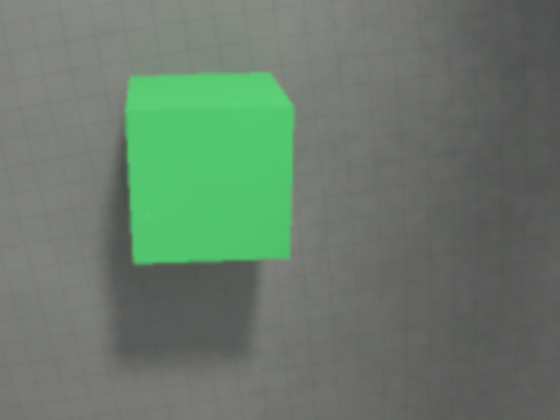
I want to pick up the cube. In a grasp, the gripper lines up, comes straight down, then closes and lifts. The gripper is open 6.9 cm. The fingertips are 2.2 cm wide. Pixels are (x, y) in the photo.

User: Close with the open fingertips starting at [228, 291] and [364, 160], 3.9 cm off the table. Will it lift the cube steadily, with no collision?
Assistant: No.
